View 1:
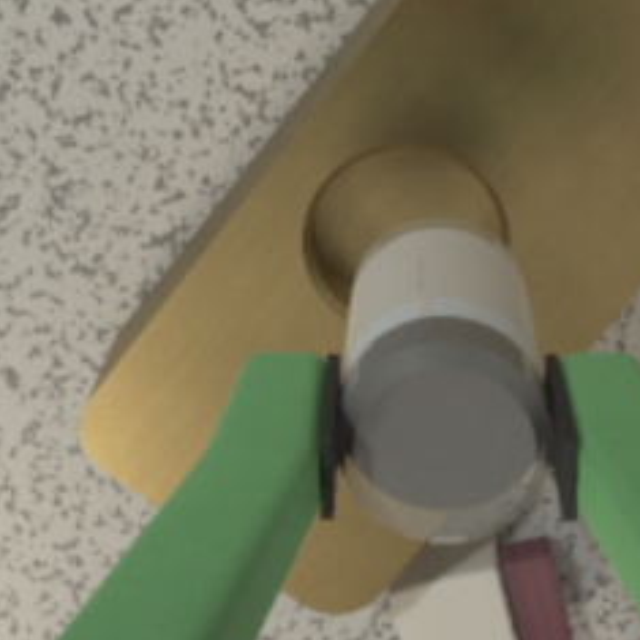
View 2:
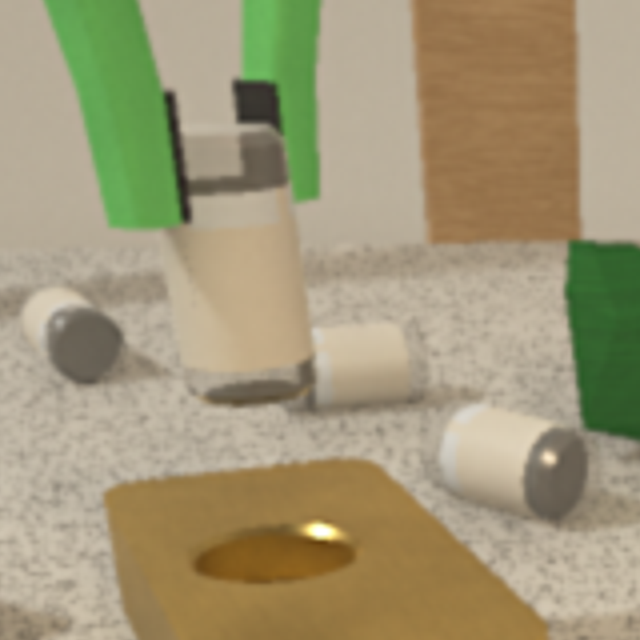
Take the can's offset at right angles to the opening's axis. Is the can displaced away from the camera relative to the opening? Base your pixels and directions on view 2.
Yes

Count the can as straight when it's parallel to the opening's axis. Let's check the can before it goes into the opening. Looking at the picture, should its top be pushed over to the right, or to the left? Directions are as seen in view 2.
Right

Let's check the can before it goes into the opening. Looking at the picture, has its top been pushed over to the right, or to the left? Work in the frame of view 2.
Left

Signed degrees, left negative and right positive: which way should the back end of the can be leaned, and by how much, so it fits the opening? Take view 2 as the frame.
+2.0°
